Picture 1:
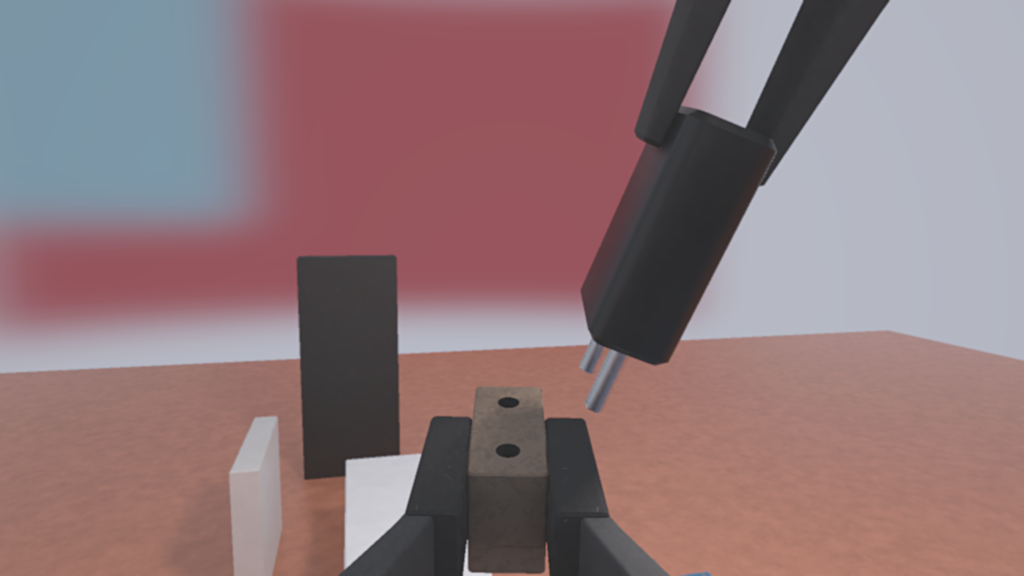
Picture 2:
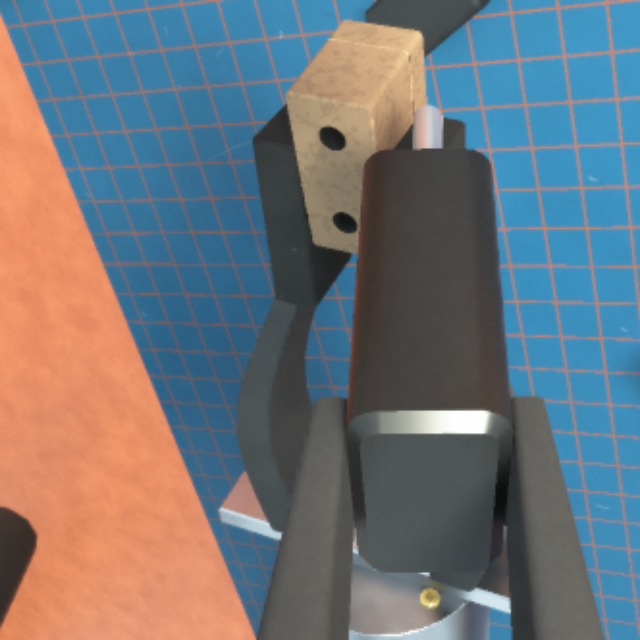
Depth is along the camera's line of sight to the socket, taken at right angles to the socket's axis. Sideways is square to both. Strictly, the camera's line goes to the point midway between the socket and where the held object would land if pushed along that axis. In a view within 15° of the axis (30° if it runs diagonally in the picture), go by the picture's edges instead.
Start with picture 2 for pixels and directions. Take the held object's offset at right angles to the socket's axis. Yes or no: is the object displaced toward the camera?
Yes
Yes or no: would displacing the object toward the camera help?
No
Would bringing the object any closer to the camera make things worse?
Yes
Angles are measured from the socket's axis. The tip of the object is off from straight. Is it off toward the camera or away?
away
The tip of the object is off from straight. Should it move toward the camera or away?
toward
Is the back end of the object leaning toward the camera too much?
Yes
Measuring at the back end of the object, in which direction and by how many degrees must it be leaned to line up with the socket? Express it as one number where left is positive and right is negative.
+17°
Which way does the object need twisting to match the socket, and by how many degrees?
Counterclockwise, 3°
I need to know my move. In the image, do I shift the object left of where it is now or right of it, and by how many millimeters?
Left of it, 11 mm
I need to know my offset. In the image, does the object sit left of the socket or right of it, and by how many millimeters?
Right of it, 11 mm
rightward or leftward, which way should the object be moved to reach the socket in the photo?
leftward
